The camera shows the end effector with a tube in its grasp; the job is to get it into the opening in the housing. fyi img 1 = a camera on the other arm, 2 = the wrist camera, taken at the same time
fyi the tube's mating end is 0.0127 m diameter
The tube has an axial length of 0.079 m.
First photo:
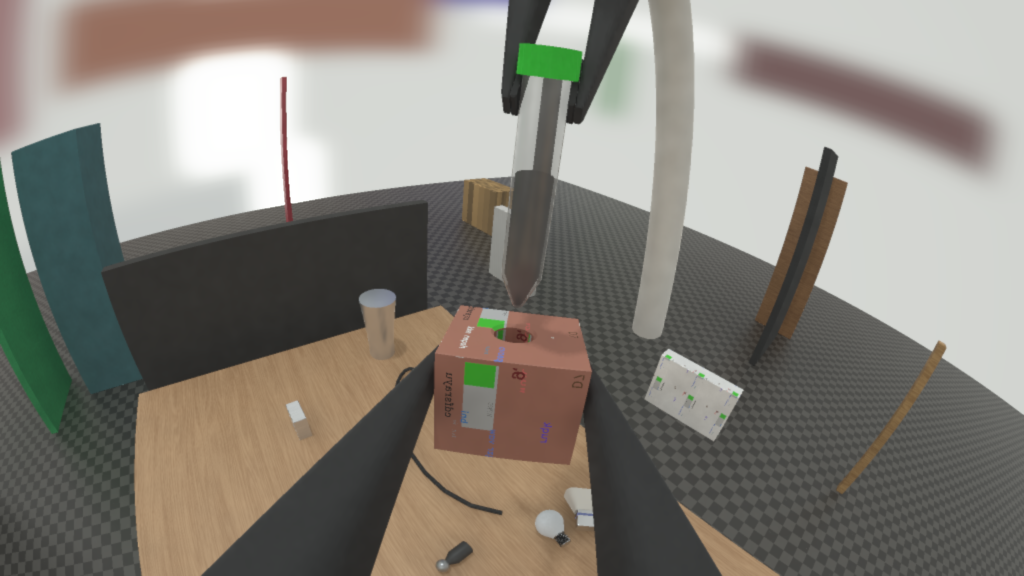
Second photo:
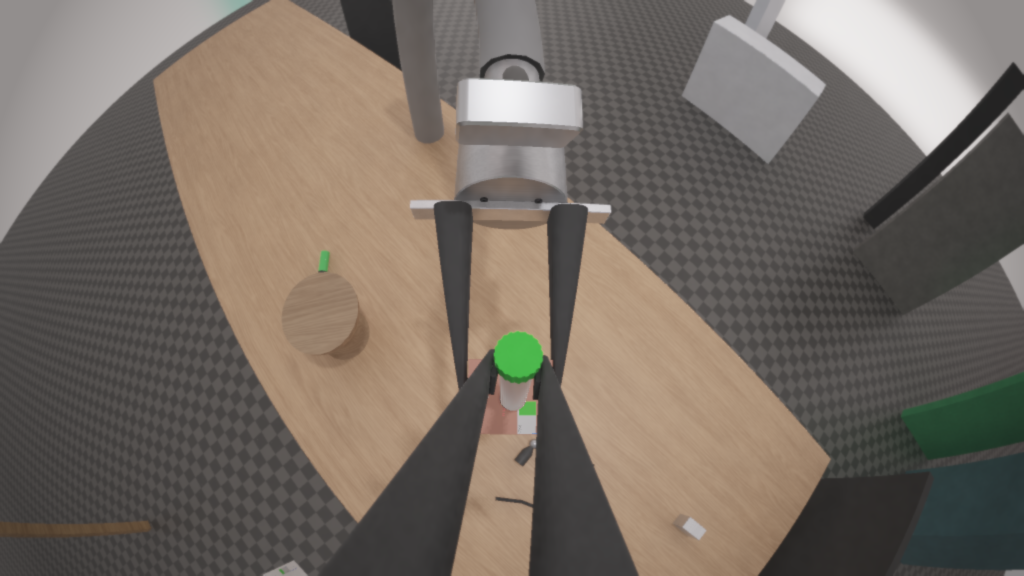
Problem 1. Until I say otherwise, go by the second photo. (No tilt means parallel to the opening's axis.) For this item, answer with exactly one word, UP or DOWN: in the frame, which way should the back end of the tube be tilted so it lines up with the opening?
DOWN

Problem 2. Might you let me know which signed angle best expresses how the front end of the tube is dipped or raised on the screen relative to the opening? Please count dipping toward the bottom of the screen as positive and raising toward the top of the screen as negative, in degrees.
+15.7°

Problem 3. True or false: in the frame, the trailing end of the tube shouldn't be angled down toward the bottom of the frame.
False

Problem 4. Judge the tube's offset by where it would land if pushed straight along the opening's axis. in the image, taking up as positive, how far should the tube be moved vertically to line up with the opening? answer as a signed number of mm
+1.6 mm

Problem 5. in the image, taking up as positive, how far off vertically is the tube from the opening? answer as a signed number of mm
-1.6 mm

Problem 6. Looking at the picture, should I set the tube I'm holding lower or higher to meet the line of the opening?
higher
